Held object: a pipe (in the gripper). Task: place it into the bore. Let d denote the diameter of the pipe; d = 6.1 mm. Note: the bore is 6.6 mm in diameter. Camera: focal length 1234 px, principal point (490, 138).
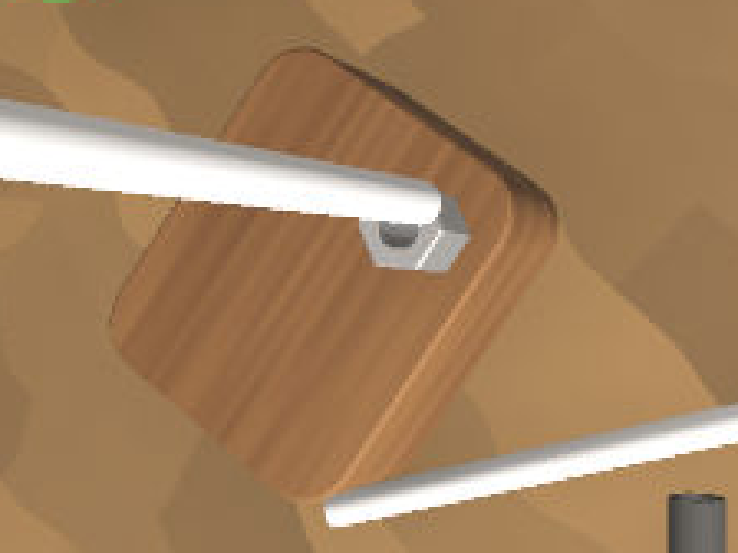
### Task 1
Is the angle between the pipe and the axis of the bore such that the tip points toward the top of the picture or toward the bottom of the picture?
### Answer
up

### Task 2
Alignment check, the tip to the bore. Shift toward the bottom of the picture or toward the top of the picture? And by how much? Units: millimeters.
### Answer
4.1 mm down

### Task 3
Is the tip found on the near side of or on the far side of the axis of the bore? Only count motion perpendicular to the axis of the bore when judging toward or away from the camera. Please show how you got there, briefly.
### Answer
Tip at (421, 202), bore at (399, 227)
Gap along the axis ≈ 12.0 mm
Pushed straight in, it lands at (449, 209)
Its miss has a component of 44.9 px to the near side
Scale that way ≈ 6.35 px/mm
Offset = 44.9 / 6.35 = 7.1 mm
Answer: near side

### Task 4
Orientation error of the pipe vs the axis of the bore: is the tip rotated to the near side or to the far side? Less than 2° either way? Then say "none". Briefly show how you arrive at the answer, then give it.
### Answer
If it were straight, the pipe would be seen about 21° from end-on
It's seen about 24° from end-on
Its tail end leans 24 - 21 = 3° to the far side, so its tip points to the near side
Answer: near side
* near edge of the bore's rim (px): (419, 231)
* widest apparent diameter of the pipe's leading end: 44 px
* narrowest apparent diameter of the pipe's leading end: 40 px
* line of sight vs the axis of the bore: 21°
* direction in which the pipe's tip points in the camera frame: [0.35, 0.11, 0.93]
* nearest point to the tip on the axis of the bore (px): (368, 221)
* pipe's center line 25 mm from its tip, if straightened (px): (349, 184)
